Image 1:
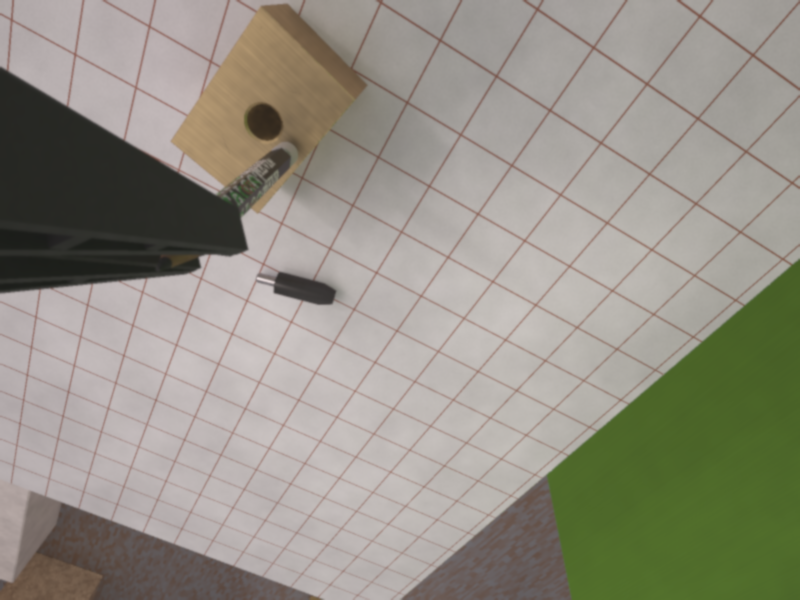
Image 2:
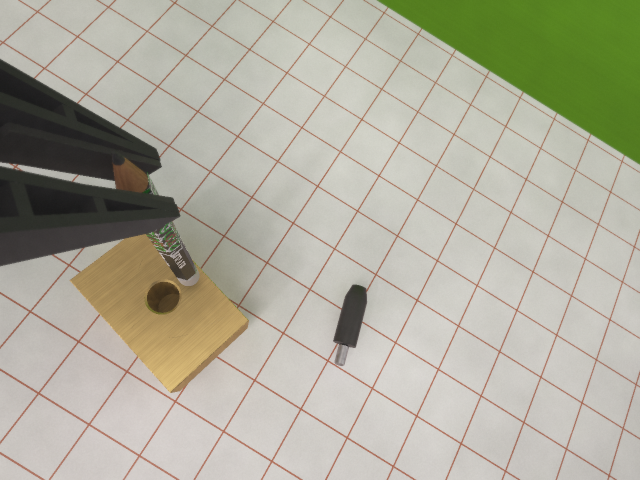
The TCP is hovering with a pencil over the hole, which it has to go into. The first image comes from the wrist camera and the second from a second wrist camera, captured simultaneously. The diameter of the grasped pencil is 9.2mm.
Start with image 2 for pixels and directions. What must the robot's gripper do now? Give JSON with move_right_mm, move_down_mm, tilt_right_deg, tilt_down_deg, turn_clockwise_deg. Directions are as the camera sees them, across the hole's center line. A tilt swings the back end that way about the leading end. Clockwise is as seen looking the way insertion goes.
{"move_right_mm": -10.8, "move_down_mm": 8.8, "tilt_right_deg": 3, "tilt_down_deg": 2, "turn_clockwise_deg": 0}
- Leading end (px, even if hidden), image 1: [287, 153]
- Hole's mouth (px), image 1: [263, 123]
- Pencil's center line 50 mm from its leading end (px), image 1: [247, 189]
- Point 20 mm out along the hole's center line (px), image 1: [245, 136]
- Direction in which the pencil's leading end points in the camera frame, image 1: [0.05, -0.49, 0.87]
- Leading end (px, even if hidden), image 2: [189, 276]
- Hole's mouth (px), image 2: [163, 296]
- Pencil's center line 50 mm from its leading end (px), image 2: [166, 239]
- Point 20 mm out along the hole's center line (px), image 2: [155, 288]
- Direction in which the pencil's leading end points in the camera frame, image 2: [-0.12, 0.32, 0.94]
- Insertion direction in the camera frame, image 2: [-0.18, 0.28, 0.94]
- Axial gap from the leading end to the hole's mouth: 0.33 cm
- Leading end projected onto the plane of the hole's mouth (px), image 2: [189, 278]
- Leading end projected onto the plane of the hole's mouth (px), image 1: [289, 151]
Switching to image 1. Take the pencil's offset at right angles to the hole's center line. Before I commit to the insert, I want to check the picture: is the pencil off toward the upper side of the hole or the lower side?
It's off toward the lower side in the picture.
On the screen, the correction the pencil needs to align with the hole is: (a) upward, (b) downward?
(a) upward
